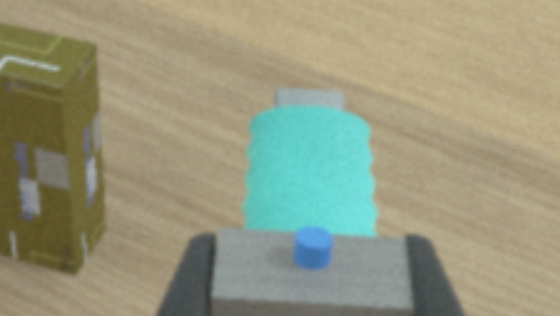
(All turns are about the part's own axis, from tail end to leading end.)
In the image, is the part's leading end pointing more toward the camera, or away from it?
Away
